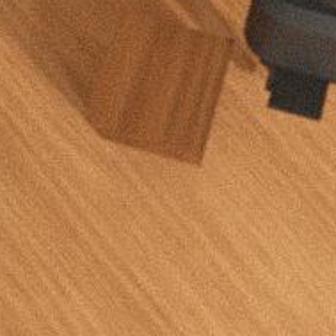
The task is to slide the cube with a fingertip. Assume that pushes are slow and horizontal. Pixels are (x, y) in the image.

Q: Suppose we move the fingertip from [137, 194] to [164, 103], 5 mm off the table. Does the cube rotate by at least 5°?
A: No
